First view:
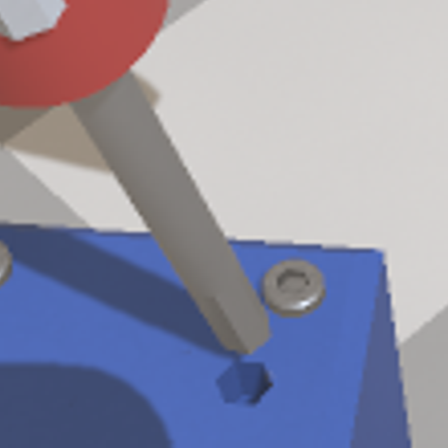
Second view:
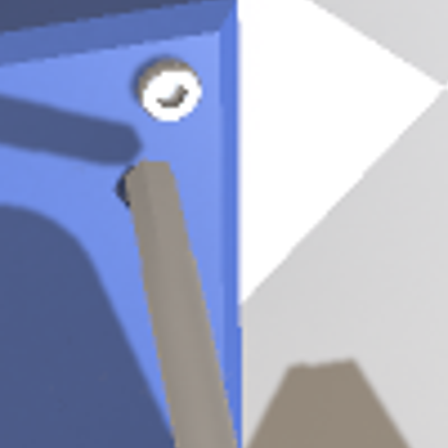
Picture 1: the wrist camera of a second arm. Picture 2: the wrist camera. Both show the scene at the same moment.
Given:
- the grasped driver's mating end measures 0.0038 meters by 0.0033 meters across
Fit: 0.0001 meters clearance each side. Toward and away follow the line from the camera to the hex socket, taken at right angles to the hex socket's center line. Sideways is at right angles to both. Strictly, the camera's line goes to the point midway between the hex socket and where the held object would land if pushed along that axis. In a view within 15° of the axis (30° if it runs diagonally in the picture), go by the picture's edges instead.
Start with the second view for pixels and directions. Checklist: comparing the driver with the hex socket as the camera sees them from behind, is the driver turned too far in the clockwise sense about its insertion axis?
Yes
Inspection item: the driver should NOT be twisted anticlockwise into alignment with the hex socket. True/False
False
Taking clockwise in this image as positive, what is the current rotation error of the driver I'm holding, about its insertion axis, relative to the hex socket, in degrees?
+13°
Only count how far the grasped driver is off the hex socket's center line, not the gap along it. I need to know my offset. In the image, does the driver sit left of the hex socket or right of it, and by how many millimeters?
Right of it, 1 mm
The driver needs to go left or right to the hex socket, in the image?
Left
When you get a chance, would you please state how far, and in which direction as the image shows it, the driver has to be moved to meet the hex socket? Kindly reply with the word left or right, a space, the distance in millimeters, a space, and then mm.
left 1 mm
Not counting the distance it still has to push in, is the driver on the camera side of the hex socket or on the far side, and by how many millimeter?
On the camera side, 2 mm.
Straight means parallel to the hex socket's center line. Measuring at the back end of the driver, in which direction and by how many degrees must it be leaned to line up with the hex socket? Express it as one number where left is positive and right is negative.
-7°
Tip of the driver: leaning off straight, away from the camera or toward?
Toward
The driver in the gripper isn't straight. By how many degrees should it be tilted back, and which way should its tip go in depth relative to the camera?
8°, tip away from the camera
